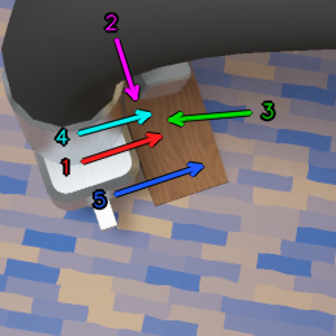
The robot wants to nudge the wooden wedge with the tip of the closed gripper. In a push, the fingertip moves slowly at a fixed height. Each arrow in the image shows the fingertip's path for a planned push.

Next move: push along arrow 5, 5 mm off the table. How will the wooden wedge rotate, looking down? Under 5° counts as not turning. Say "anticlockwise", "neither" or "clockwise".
anticlockwise

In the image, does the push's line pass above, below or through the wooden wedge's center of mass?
Below it

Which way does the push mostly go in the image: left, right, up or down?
right

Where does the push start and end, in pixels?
From [116, 194] to [200, 166]
